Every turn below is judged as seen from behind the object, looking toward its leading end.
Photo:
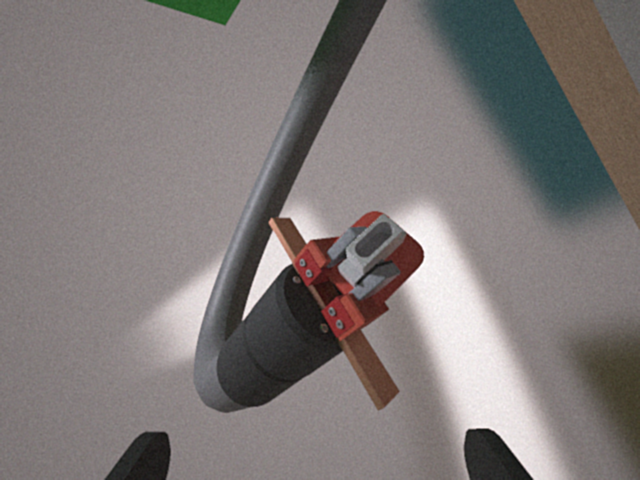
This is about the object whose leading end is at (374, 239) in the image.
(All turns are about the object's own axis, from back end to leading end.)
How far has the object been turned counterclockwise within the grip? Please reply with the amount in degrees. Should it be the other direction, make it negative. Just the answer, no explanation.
-11
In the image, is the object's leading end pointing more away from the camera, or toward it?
toward
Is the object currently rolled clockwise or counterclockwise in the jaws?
clockwise
